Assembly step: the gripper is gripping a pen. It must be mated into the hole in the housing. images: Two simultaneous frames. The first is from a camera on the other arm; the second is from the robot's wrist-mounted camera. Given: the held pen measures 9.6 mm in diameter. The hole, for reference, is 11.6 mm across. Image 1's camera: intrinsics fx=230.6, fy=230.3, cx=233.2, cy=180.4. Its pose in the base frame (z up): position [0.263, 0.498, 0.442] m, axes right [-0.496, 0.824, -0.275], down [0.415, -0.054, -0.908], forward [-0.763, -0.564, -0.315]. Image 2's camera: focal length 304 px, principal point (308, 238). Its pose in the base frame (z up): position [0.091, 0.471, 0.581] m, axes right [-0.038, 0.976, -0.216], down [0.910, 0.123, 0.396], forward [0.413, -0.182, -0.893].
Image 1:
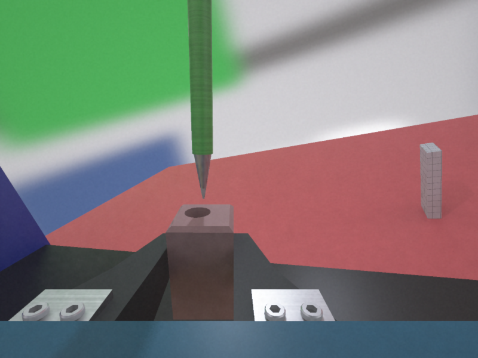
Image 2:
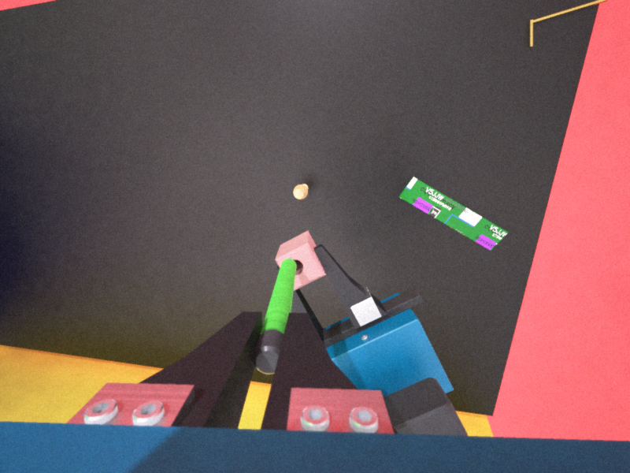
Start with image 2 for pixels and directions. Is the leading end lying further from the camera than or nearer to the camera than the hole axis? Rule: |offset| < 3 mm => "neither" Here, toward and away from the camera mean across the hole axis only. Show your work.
Image 2: leading end at (290, 256), hole at (295, 267)
Image 1: leading end at (203, 198), hole at (197, 212)
Let g be the gap along the axis, d the offset away from image 2's camera, and s the offset to the right in image 2
s ≈ -4.3 mm
In image 2 it looks -6.8 mm out along the axis: 0.32 g + 0.95 d + 0.03 s = -6.8
In image 1 it looks 6.4 mm out along the axis: 0.92 g - 0.27 d - 0.29 s = 6.4
Solving: g = 3.2 mm, d = -8.1 mm
So: nearer

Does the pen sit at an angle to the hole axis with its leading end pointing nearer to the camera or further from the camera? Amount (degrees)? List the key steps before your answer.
Leading end at (290, 256)
50 mm back along its center line: (285, 281)
If it were straight, that would be at (285, 284)
The difference has a component of 2.2 px nearer to the camera
At about 1.79 px/mm, that's 2.2 / 1.79 = 1.2 mm
Its tail end leans asin(1.2 / 50) = 1° that way, so its leading end points further from the camera
So: 1° further

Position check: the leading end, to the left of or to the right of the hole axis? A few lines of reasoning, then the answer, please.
Leading end at (290, 256), hole at (295, 267)
Gap along the axis ≈ 3.2 mm
Pushed straight in, it lands at (290, 255)
Its miss has a component of 6.1 px to the left
Scale that way ≈ 1.43 px/mm
Offset = 6.1 / 1.43 = 4.3 mm
So: left

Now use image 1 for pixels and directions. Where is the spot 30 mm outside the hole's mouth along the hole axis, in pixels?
(194, 144)

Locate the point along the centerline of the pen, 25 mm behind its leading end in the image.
(202, 146)

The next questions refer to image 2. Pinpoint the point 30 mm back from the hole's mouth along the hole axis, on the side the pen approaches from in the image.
(293, 283)

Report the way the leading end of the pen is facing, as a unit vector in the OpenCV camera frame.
[0.00, -0.20, 0.98]

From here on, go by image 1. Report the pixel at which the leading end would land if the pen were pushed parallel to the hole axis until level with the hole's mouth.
(203, 204)
